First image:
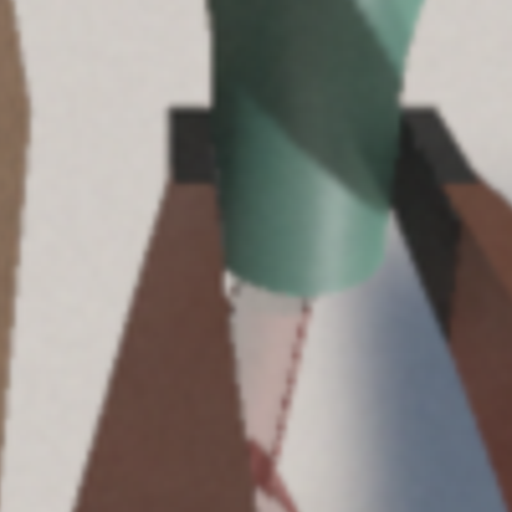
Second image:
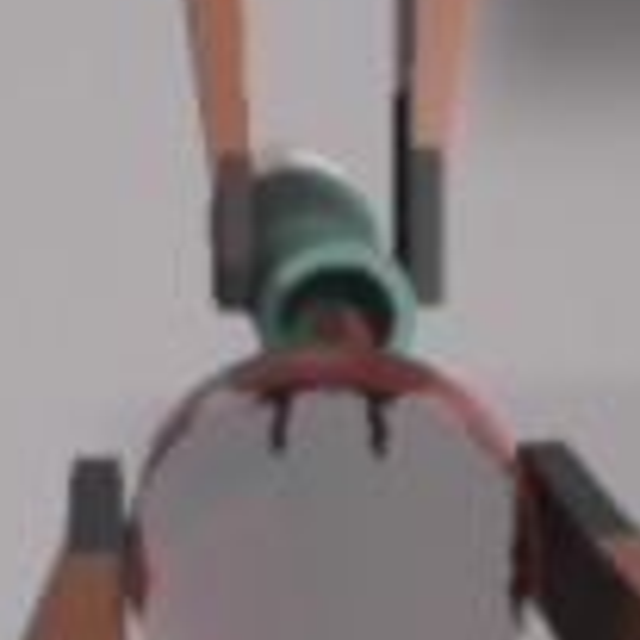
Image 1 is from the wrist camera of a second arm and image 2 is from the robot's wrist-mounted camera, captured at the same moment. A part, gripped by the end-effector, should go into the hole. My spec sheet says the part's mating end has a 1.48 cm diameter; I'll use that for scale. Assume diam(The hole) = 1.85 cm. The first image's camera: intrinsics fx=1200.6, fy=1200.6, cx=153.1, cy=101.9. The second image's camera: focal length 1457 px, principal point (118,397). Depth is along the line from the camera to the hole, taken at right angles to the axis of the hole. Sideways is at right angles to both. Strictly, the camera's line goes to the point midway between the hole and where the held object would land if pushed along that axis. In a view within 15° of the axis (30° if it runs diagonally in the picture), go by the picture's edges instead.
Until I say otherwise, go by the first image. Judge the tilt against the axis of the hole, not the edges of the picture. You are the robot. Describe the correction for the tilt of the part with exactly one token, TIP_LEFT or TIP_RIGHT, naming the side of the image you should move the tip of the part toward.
TIP_LEFT
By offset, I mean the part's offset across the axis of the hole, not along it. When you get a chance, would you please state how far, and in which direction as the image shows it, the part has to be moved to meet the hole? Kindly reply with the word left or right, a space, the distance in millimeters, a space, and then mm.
right 3 mm
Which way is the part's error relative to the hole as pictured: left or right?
Left
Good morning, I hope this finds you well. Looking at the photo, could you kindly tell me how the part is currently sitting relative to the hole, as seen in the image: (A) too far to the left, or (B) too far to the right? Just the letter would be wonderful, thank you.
A
